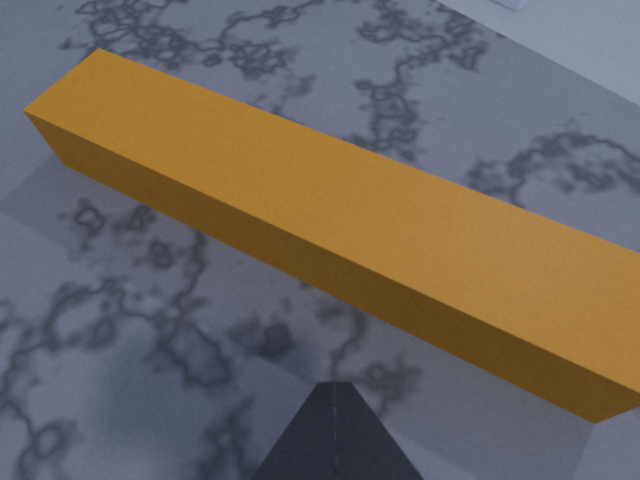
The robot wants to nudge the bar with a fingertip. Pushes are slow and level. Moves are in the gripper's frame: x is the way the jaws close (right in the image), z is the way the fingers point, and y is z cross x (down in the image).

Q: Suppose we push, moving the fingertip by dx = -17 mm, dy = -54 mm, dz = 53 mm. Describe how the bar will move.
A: It slides along with almost no turn.

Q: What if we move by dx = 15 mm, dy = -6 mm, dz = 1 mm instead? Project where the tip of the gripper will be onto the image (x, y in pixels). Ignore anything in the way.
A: [385, 384]
